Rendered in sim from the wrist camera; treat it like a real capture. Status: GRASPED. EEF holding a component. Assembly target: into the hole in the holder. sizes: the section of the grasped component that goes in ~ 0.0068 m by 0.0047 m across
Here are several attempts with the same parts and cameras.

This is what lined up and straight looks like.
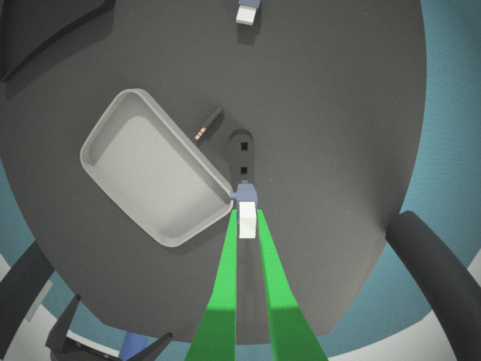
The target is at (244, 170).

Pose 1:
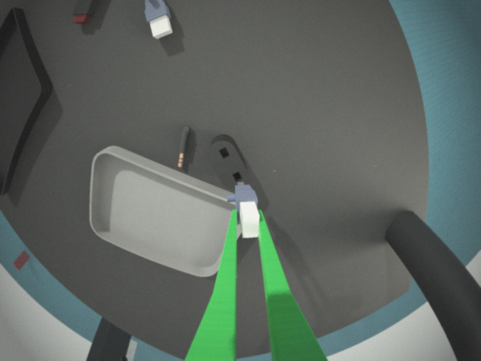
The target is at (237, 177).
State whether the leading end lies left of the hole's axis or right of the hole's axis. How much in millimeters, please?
right, 1.7 mm

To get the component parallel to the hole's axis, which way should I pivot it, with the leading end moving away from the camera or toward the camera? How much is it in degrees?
toward, 1.1°

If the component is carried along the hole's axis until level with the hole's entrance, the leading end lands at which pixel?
(239, 181)

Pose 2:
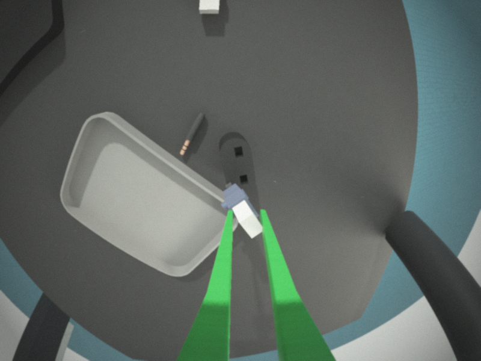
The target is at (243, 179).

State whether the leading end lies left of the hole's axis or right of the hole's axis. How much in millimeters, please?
left, 11.6 mm

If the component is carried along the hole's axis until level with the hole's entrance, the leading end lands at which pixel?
(229, 186)

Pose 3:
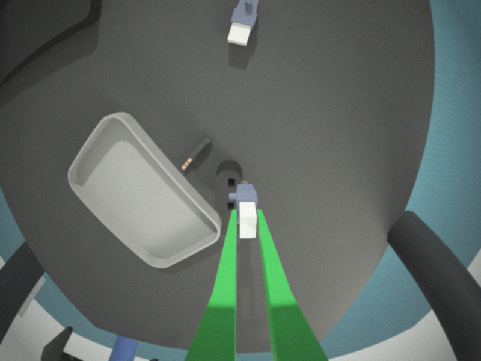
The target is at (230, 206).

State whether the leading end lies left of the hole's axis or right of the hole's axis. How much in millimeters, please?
right, 10.6 mm

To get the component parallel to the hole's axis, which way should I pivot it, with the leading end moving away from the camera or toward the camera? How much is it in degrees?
toward, 0.6°

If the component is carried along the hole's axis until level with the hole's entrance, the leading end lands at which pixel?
(244, 180)

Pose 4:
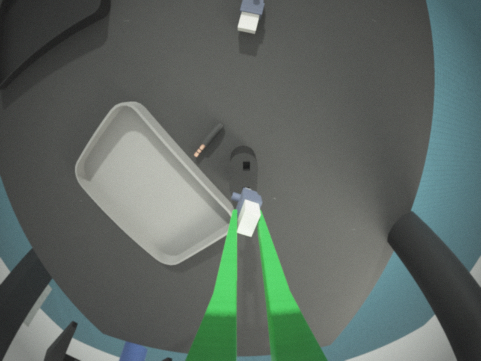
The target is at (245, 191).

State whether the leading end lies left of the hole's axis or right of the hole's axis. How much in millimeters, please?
right, 0.7 mm

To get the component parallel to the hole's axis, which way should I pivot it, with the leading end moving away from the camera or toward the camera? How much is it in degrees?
toward, 8.4°

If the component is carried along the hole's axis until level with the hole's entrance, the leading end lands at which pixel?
(246, 186)
